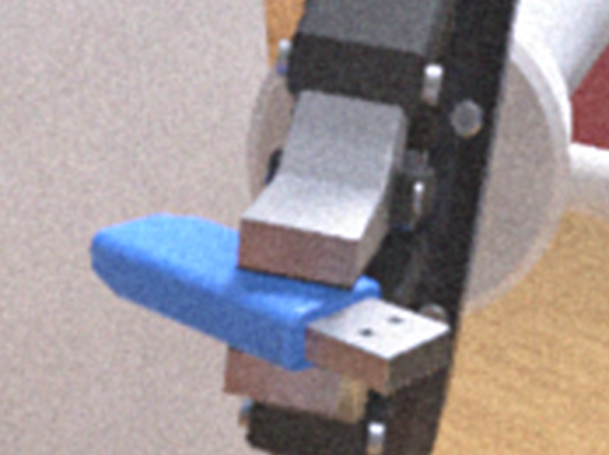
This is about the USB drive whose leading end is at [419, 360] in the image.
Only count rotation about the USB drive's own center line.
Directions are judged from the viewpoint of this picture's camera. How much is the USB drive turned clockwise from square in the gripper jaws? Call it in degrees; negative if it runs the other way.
-7
